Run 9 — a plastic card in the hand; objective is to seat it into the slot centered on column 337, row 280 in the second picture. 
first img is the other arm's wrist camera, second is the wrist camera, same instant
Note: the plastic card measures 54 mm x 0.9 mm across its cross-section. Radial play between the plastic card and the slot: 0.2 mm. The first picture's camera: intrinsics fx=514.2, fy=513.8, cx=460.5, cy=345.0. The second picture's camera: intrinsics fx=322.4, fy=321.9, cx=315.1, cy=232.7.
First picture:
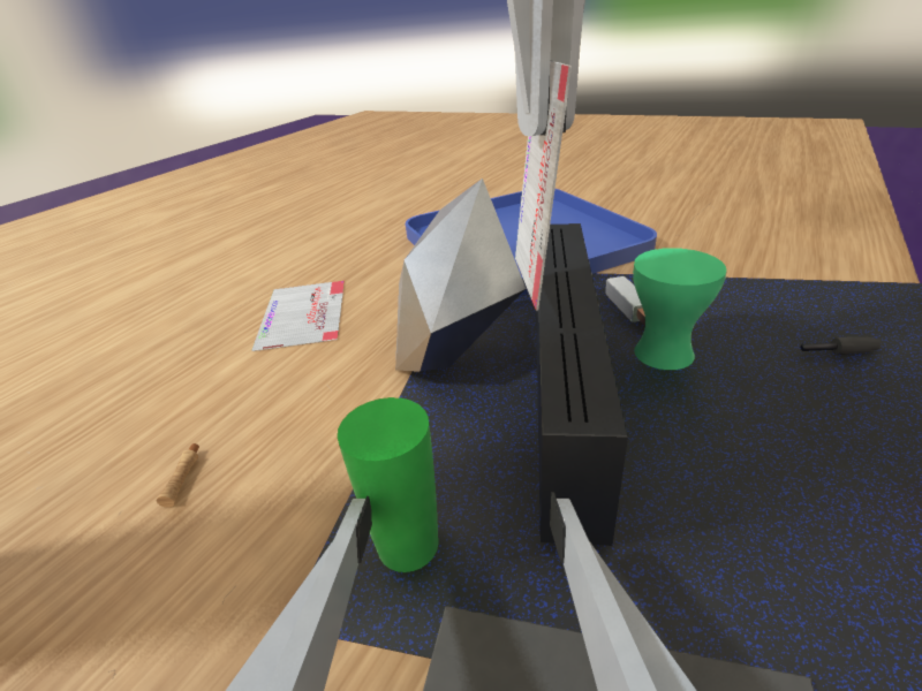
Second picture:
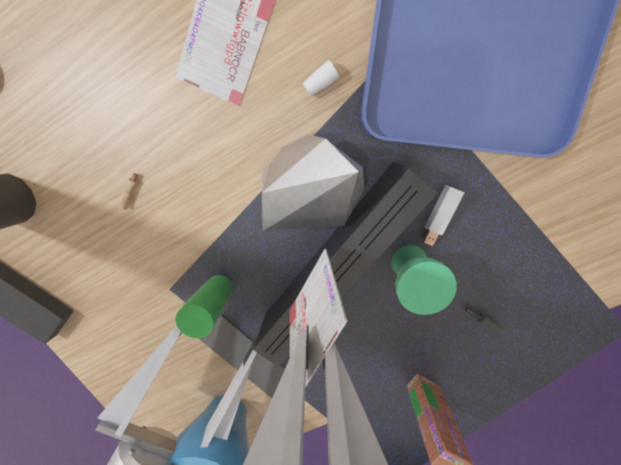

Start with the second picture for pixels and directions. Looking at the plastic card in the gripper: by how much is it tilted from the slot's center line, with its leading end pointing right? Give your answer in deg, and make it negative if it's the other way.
-7

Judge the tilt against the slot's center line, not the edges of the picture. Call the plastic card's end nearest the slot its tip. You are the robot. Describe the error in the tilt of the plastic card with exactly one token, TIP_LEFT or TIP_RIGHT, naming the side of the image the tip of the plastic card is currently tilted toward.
TIP_LEFT

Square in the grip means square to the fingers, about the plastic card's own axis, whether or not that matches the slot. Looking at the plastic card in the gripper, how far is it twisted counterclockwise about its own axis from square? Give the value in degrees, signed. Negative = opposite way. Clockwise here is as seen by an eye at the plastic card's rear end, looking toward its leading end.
-28

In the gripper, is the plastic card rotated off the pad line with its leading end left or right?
left

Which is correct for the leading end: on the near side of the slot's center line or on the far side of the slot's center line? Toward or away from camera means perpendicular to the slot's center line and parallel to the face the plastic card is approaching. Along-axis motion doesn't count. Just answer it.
near side

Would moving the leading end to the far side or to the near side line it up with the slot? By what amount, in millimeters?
far side, 5 mm

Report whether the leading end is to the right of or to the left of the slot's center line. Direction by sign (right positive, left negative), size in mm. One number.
-22

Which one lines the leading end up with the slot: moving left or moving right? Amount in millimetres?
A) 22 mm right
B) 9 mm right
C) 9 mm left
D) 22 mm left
A

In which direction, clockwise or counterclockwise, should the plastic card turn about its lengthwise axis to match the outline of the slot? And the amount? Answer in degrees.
clockwise, 10 degrees

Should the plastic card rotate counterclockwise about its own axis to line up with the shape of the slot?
no

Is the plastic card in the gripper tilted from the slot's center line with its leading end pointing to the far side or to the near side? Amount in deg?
near side, 2 degrees

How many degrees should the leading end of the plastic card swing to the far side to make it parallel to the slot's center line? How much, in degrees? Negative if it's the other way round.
2

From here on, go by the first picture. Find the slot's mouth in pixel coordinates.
x=569, y=297

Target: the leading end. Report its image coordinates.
x=525, y=282

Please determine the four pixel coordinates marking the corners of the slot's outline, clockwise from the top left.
x=565, y=272, x=567, y=272, x=575, y=326, x=572, y=326

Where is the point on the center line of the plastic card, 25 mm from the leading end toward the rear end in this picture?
x=532, y=227

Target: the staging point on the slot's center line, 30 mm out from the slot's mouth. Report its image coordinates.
x=572, y=236

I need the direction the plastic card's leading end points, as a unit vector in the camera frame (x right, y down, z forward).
[-0.04, 0.85, 0.53]

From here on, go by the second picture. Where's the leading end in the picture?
x=307, y=280

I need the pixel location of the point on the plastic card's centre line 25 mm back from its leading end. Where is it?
x=309, y=298

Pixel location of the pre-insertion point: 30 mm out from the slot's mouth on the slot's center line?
x=338, y=299

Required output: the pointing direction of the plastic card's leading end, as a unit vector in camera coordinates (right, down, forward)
[-0.08, -0.32, 0.94]

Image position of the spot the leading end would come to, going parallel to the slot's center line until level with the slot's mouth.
x=308, y=273

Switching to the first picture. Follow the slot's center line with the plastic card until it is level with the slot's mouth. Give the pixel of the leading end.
x=525, y=307
